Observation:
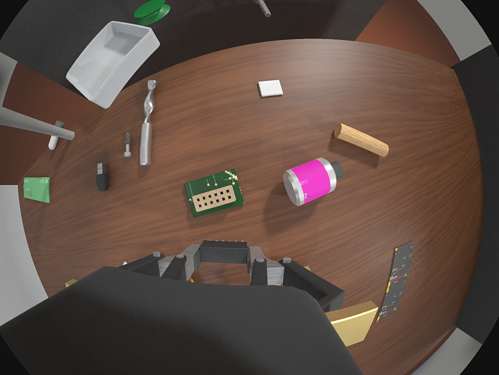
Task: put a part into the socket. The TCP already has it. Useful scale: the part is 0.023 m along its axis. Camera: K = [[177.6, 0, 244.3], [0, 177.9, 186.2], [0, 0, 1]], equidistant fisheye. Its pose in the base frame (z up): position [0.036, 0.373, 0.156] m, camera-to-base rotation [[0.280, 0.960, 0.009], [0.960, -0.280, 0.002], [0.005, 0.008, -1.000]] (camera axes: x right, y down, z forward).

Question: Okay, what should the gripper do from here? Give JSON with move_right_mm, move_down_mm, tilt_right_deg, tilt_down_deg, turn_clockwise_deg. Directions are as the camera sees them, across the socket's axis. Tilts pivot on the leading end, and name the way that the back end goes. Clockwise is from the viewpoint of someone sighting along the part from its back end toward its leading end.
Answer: {"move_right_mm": -10.8, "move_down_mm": -35.1, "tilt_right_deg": 0, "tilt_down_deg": 0, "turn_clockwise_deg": -17}
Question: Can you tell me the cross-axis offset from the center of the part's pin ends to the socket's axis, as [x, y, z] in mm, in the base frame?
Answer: [-36.7, -0.5, 0.0]
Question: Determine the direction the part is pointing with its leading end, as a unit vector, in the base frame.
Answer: [0.00, 0.00, -1.00]
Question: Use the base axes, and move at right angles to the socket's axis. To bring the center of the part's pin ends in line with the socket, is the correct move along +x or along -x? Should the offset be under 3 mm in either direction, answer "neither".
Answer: -x
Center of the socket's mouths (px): [213, 198]
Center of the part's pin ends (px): [226, 244]
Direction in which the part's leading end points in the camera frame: [-0.01, -0.01, 1.00]
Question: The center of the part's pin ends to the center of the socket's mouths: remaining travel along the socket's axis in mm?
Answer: Hard to tell when looking along the axis: about 1 to 16 mm. A look from the side would help.
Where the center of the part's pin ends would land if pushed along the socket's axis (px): [227, 241]
